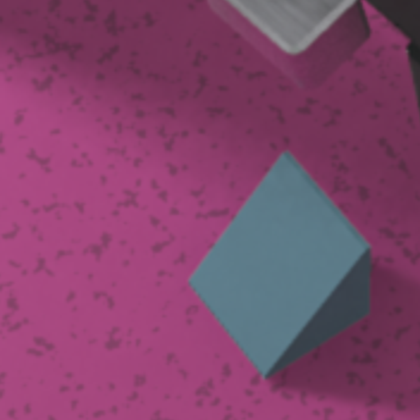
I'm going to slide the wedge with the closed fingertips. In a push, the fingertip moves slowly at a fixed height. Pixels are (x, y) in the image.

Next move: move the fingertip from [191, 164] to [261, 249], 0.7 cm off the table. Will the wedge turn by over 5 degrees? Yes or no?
No
